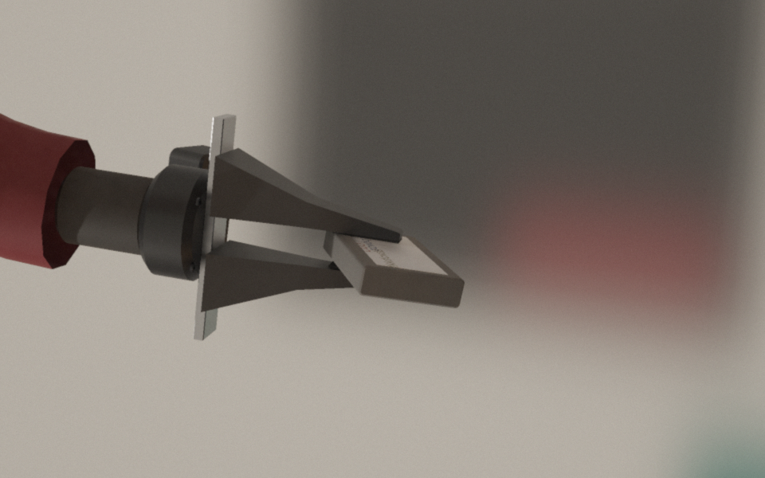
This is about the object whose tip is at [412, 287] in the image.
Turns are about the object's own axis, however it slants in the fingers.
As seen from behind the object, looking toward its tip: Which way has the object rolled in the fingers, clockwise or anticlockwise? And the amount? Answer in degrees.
5 degrees anticlockwise
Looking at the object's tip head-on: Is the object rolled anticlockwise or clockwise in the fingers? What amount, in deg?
5 degrees clockwise
